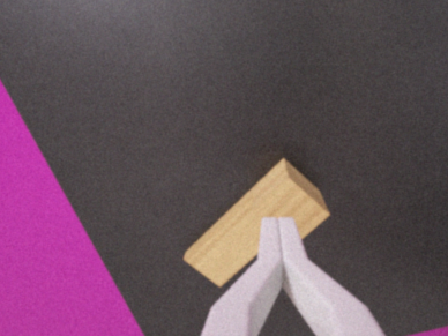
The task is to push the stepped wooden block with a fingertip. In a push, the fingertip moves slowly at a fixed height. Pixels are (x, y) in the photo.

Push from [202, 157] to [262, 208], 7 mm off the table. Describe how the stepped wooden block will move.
It slides along with almost no turn.
